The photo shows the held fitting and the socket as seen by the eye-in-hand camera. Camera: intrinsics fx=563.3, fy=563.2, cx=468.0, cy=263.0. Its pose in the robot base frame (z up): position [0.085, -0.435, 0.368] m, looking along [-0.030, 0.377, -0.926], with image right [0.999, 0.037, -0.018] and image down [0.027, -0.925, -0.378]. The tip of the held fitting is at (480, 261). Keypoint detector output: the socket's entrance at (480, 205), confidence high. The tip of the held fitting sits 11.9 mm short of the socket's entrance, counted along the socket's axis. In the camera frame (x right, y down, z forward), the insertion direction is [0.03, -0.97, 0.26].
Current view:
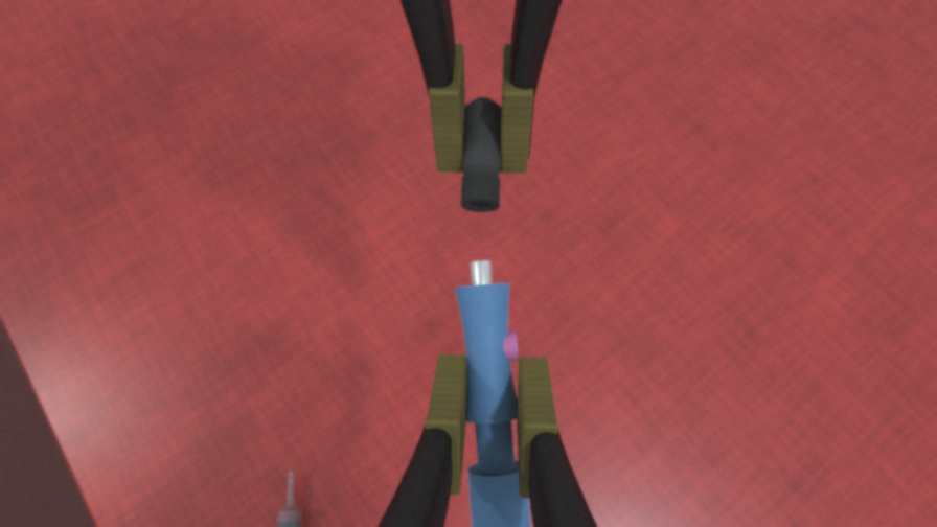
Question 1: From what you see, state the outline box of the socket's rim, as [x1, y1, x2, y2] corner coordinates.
[469, 201, 491, 209]
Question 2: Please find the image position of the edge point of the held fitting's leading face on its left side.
(469, 262)
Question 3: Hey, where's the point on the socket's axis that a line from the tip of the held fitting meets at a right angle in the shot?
(478, 259)
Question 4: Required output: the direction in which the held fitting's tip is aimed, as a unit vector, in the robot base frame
[-0.11, 0.95, 0.30]
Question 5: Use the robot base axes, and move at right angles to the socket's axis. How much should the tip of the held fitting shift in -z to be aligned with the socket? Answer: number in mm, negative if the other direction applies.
-2.1
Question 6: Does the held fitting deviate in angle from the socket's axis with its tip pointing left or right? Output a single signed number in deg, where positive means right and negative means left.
-6.2
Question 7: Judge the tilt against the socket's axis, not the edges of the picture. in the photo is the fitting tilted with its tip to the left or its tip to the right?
left
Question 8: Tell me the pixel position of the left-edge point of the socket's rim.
(469, 205)
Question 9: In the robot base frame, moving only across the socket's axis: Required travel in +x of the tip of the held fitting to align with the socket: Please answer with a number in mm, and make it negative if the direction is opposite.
-0.4
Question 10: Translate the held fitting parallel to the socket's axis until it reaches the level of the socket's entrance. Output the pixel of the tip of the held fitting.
(481, 209)
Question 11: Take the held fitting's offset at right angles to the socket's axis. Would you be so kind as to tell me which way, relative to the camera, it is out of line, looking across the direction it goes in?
Away from the camera
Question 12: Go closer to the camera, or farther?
Closer.
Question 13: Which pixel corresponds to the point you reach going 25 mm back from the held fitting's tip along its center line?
(489, 380)
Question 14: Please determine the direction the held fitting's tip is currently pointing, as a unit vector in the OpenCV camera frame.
[-0.08, -0.99, 0.08]
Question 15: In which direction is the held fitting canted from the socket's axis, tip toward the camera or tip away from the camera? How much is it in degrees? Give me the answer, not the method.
Toward, 10.2 deg
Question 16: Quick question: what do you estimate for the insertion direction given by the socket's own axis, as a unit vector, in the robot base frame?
[0.00, 0.99, 0.13]
